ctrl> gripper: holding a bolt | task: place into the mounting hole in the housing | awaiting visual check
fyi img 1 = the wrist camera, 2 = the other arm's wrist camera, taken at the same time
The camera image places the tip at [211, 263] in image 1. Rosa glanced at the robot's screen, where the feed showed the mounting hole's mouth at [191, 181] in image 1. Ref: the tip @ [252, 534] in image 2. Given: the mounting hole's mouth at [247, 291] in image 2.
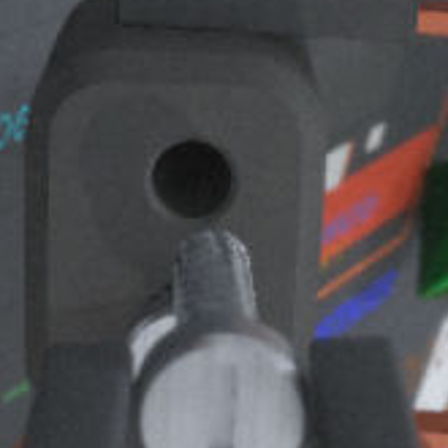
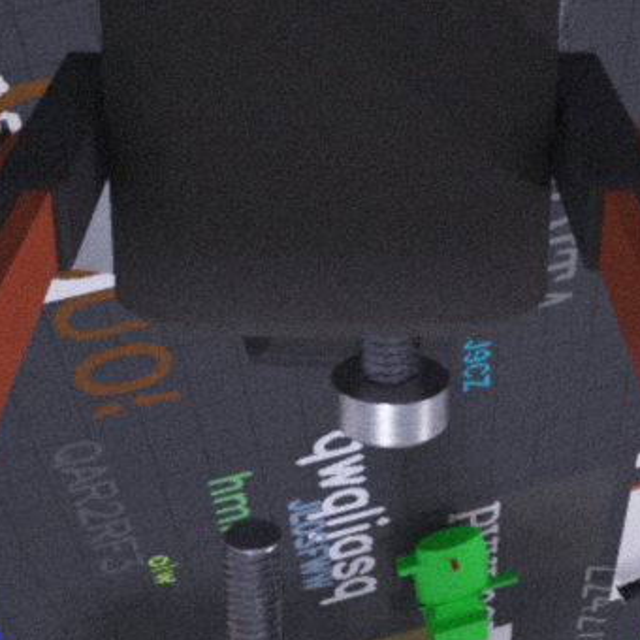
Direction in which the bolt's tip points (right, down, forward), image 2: [0.00, -0.97, -0.25]
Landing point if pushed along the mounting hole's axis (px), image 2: [247, 298]
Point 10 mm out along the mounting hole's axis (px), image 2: [249, 388]
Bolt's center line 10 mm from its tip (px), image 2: [254, 623]
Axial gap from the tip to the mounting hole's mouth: 24.7 mm
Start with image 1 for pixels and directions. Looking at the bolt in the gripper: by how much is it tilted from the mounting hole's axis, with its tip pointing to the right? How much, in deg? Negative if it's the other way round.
-1
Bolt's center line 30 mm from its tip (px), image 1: [220, 400]
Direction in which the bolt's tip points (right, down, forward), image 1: [-0.01, -0.39, 0.92]
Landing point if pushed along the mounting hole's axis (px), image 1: [211, 184]
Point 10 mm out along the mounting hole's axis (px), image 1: [190, 211]
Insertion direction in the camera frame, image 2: [0.00, -0.96, -0.27]
